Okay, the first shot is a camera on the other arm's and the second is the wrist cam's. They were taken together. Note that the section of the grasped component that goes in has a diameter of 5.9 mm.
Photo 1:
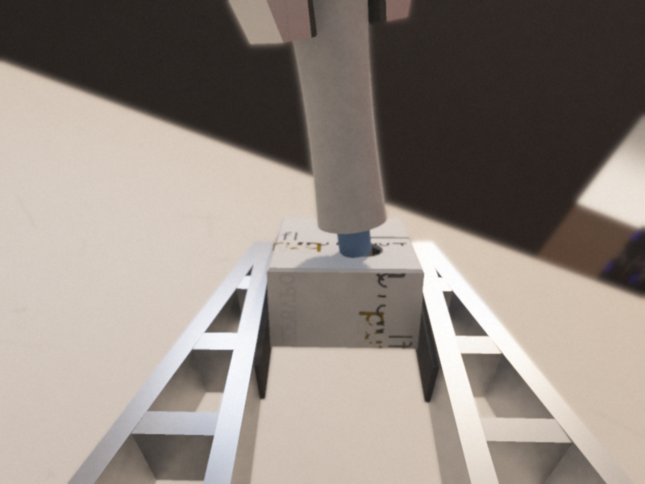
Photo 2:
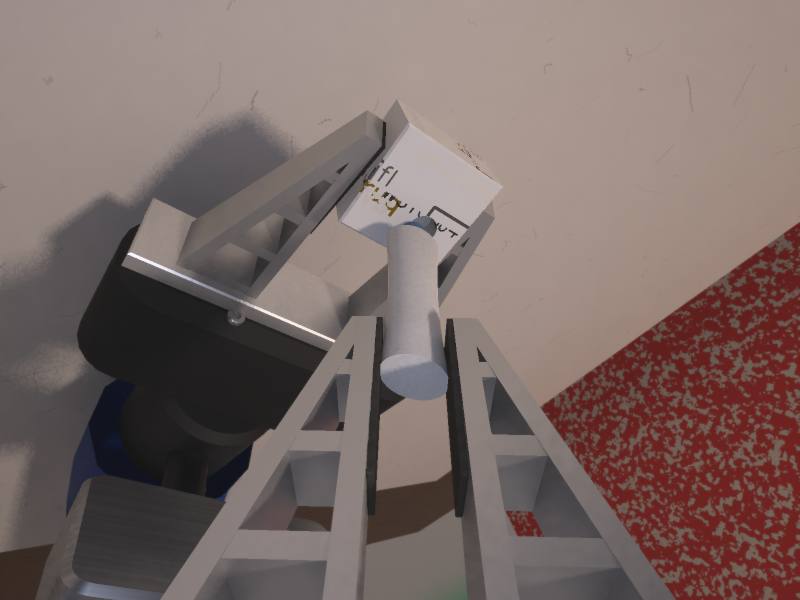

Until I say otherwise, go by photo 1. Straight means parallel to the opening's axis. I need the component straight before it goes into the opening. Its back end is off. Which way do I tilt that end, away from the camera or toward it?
Away from the camera.
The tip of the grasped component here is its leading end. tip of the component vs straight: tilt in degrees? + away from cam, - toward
+6.5°
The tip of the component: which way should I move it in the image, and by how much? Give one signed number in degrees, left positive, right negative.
7.3°
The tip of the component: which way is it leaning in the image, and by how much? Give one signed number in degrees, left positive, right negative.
-7.3°
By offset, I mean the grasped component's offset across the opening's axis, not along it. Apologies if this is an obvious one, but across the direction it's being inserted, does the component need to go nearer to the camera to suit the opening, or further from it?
further
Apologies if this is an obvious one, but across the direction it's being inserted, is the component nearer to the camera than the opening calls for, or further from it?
nearer
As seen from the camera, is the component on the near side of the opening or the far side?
near
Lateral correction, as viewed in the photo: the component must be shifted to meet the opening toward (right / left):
Right
